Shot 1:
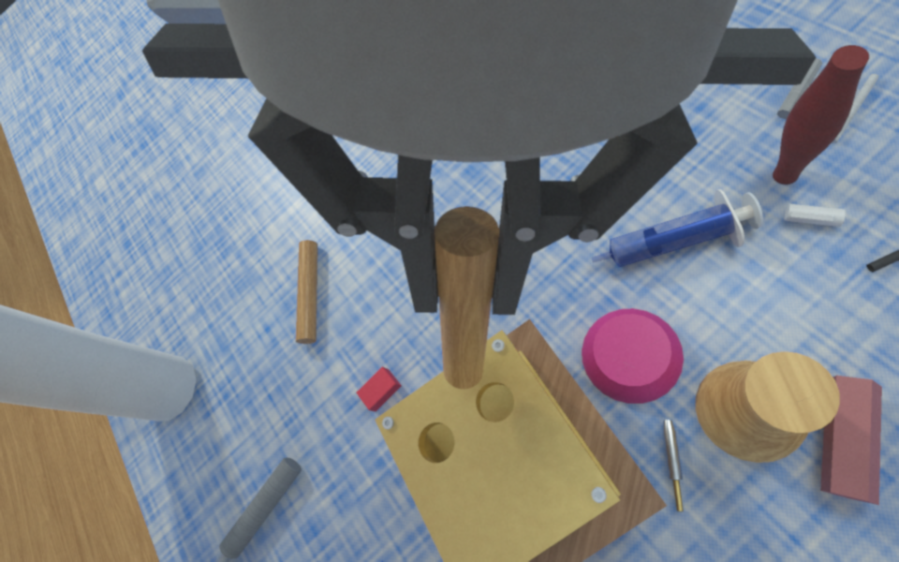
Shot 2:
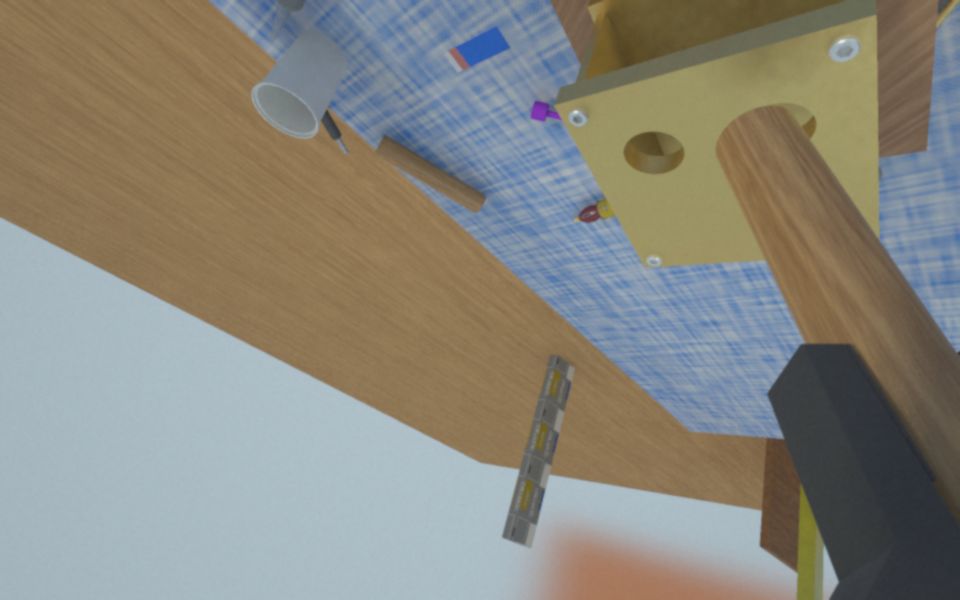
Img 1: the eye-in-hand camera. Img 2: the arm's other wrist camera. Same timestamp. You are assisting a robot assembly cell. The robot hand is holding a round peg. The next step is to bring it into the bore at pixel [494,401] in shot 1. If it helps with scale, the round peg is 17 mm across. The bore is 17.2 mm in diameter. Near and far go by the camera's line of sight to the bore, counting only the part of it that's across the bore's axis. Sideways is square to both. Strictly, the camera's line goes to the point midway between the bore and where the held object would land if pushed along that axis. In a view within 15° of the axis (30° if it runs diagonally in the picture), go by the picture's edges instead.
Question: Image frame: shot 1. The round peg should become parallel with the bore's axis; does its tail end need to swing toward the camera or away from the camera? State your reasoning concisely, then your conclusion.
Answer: Leading end at (463, 369)
50 mm back along its center line: (464, 311)
If it were straight, that would be at (418, 342)
The difference has a component of 20.4 px toward the camera
At about 2.74 px/mm, that's 20.4 / 2.74 = 7.4 mm
Its tail end leans asin(7.4 / 50) = 9° that way, so its leading end points away from the camera
=> away
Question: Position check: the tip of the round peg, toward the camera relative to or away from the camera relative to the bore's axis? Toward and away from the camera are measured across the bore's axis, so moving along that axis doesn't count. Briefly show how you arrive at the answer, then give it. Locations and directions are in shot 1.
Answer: Shot 1: leading end at (463, 369), bore at (494, 401)
Shot 2: leading end at (755, 140), bore at (776, 130)
Let g be the gap along the axis, d the offset away from shot 1's camera, and s the offset downward in shot 1
s ≈ -5.3 mm
In shot 1 it looks 17.3 mm out along the axis: 0.26 g + 0.96 d + 0.04 s = 17.3
In shot 2 it looks 1.8 mm out along the axis: 0.68 g - 0.57 d + 0.45 s = 1.8
Solving: g = 17.5 mm, d = 13.5 mm
=> away
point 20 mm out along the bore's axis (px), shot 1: (482, 395)
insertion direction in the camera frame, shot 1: [0.32, 0.34, 0.89]
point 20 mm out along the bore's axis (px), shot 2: (772, 189)
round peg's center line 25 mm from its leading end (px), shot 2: (797, 214)
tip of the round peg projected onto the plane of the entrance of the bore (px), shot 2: (760, 87)
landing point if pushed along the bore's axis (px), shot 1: (474, 376)
